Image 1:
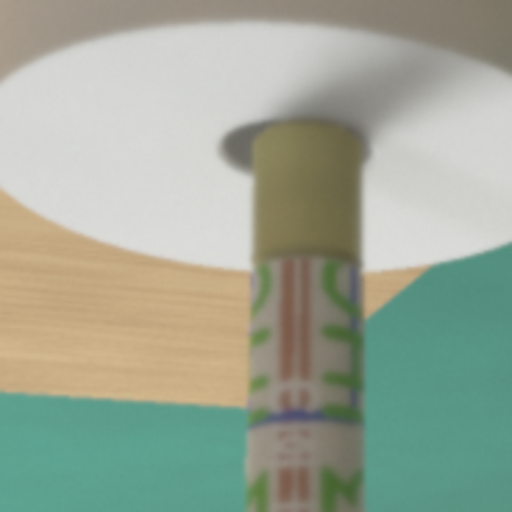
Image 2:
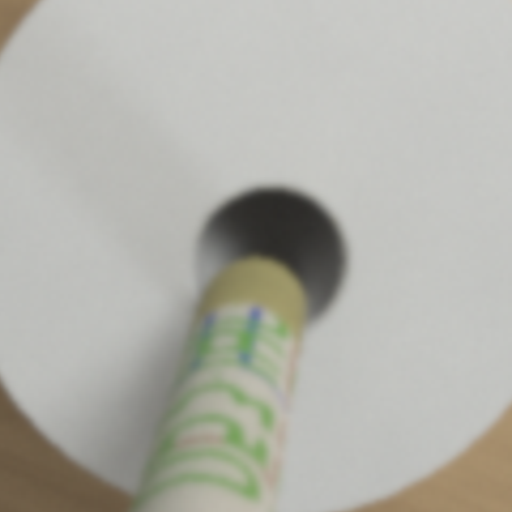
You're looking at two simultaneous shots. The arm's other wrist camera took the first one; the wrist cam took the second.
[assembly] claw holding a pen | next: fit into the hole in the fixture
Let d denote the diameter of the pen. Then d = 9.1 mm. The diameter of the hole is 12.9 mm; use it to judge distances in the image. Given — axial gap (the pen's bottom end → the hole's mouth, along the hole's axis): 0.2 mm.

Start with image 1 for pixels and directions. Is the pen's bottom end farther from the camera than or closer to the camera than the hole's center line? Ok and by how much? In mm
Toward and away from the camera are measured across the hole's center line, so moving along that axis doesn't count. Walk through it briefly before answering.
Image 1: leading end at [309, 136], hole at [298, 153]
Image 2: leading end at [252, 308], hole at [268, 264]
Let g be the gap along the axis, d the offset away from image 1's camera, and s the offset to the right in image 1
s ≈ 0.9 mm
In image 1 it looks -1.5 mm out along the axis: 0.91 g + 0.42 d = -1.5
In image 2 it looks 3.8 mm out along the axis: 0.3 g - 0.95 d + 0.11 s = 3.8
Solving: g = 0.1 mm, d = -3.9 mm
So: Closer, 3.9 mm
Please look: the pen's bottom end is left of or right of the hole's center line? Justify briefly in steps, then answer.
Leading end at [309, 136], hole at [298, 153]
Gap along the axis ≈ 0.2 mm
Pushed straight in, it lands at [309, 135]
Its miss has a component of 10.3 px right
Scale that way ≈ 11.87 px/mm
Offset = 10.3 / 11.87 = 0.9 mm
So: Right
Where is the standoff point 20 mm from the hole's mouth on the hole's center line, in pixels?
[296, 372]
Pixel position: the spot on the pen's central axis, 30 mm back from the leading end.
[306, 483]
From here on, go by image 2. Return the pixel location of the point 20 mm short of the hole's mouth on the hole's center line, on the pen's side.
[249, 346]
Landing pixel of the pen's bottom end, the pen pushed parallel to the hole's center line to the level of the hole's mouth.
[253, 308]
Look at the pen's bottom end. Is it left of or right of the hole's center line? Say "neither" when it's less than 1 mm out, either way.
neither
